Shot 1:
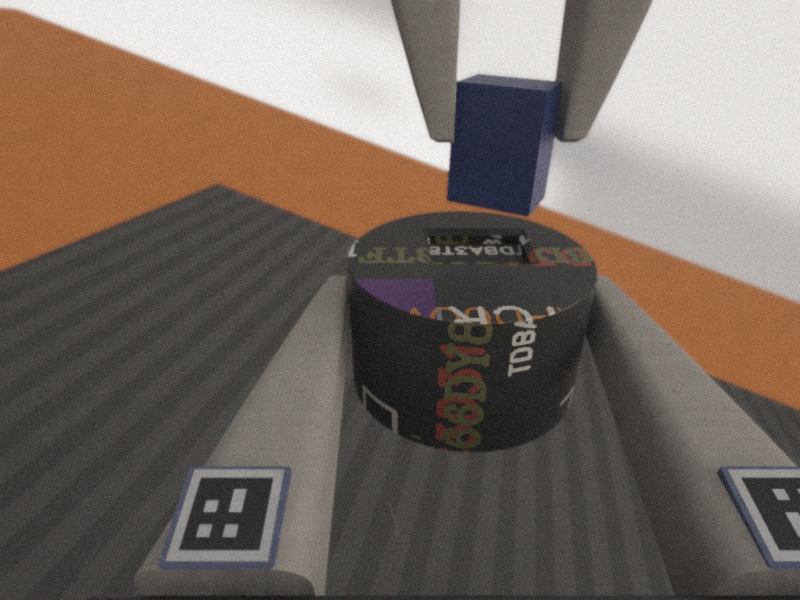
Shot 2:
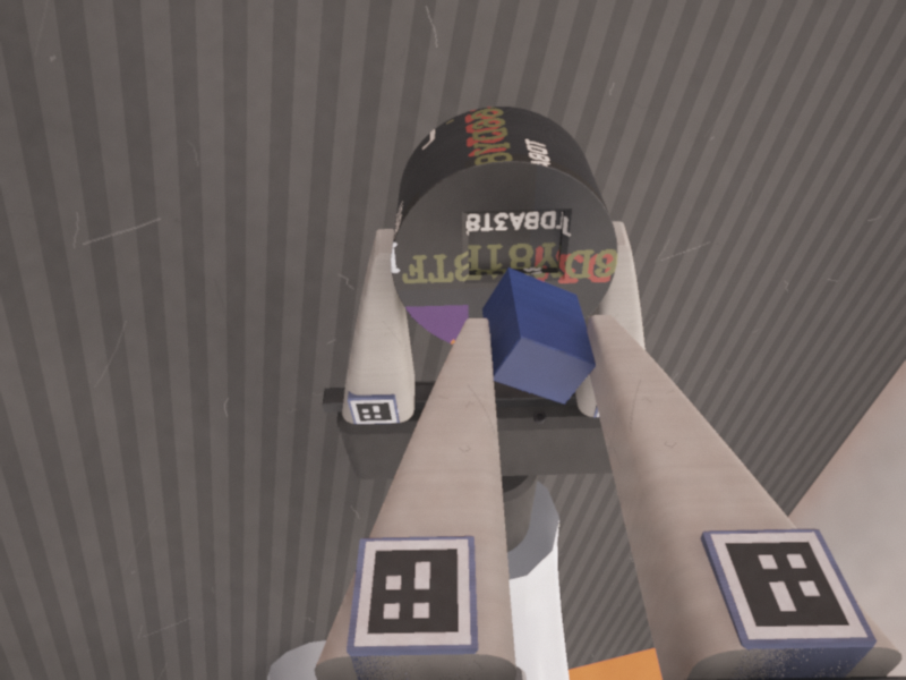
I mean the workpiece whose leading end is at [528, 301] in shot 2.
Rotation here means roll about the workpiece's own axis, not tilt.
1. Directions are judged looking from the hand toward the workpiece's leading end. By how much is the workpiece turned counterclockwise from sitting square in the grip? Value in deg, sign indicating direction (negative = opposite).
-27
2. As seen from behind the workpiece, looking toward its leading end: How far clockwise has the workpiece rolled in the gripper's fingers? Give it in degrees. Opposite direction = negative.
27
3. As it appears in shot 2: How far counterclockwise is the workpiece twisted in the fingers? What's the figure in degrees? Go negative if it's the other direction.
-27
